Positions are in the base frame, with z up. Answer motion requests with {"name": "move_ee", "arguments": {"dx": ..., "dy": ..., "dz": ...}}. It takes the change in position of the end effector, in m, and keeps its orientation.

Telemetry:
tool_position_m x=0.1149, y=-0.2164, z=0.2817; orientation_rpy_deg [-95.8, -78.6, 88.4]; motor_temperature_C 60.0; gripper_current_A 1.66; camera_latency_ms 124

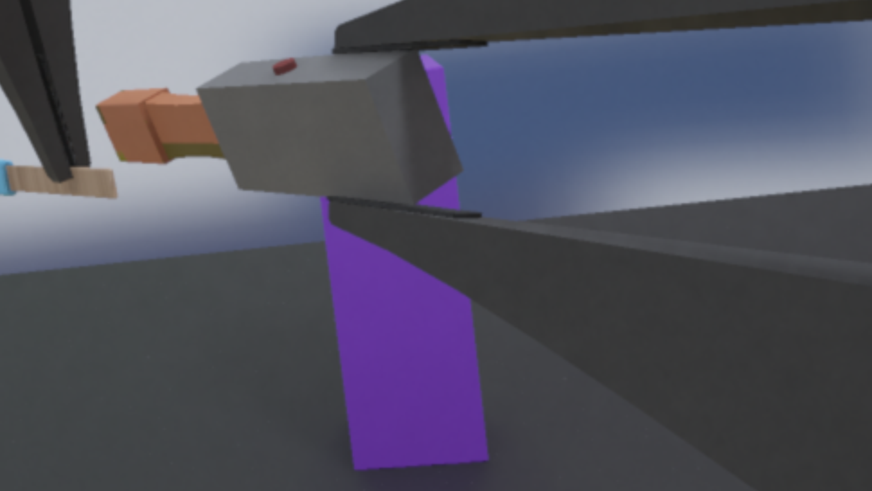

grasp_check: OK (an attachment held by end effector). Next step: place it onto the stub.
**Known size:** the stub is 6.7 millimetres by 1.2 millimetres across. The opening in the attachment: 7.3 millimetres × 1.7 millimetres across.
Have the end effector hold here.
{"name": "move_ee", "arguments": {"dx": 0.0000, "dy": 0.0000, "dz": 0.0000}}
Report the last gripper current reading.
1.66 A
